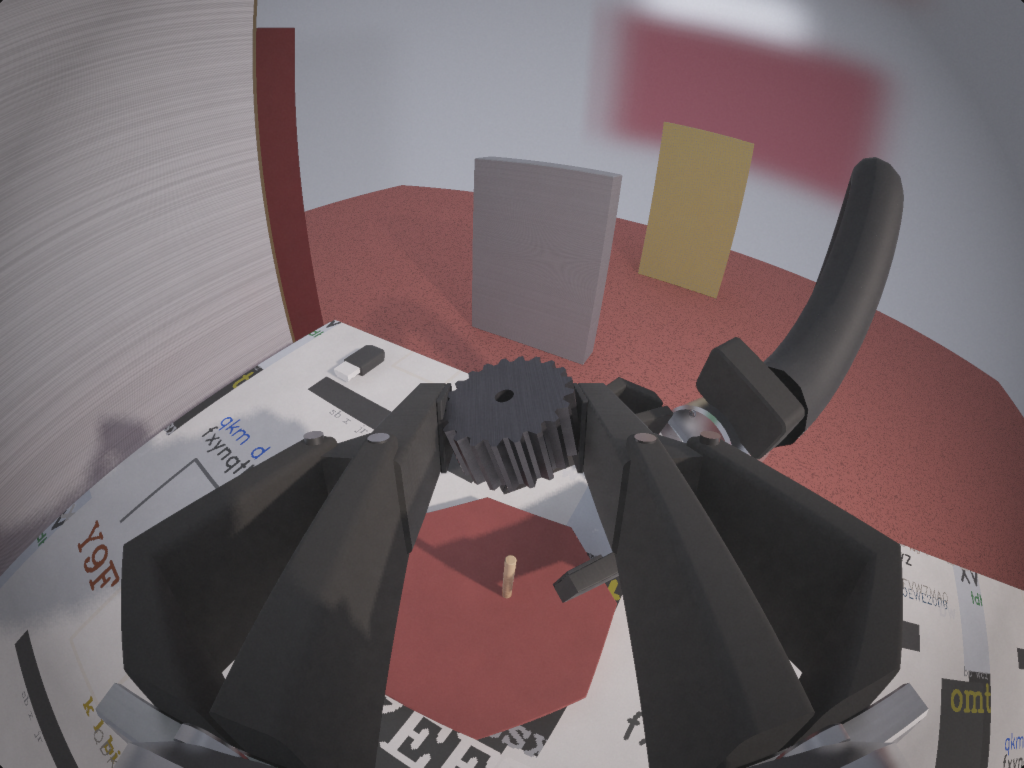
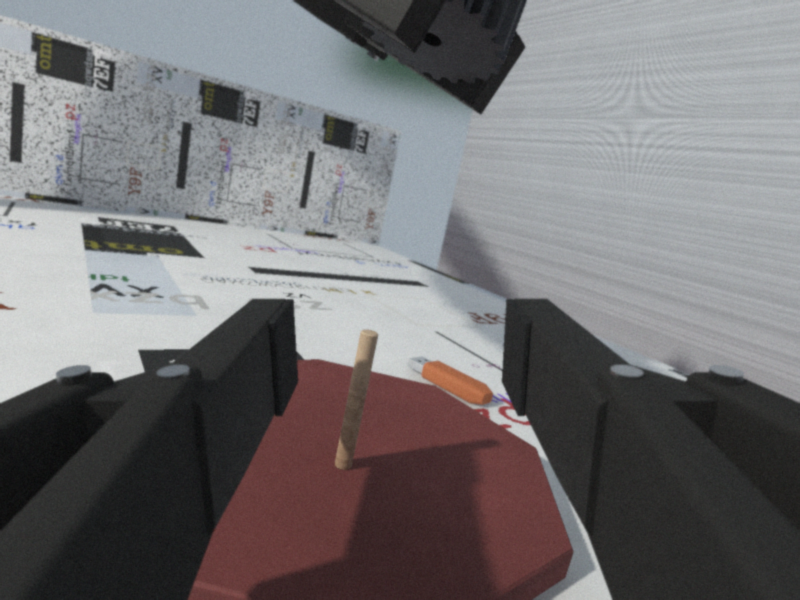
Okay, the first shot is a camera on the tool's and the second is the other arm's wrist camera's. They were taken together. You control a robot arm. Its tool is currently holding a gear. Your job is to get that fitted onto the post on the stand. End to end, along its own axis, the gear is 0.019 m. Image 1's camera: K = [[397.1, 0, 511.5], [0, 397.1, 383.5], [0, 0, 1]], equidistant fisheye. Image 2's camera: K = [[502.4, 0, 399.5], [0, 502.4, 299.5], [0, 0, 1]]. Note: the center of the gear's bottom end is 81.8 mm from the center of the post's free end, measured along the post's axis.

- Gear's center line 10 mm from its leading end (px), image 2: (444, 4)
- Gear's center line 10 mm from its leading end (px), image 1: (511, 418)
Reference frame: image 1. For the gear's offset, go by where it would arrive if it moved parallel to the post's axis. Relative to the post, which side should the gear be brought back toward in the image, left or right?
Right
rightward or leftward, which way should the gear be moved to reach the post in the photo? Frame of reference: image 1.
rightward
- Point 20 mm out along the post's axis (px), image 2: (382, 266)
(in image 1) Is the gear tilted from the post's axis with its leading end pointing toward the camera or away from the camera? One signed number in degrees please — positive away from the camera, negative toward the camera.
0
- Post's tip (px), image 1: (510, 559)
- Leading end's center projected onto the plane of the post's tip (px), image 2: (372, 331)
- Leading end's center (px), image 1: (518, 441)
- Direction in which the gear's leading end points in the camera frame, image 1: [0.24, 0.79, 0.57]
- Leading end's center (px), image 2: (431, 39)
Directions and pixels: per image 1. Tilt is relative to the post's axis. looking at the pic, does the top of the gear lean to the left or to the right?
left
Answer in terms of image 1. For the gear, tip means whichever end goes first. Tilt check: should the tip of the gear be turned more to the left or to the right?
left
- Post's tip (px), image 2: (369, 332)
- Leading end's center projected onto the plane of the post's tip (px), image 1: (507, 559)
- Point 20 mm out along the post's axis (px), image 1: (513, 539)
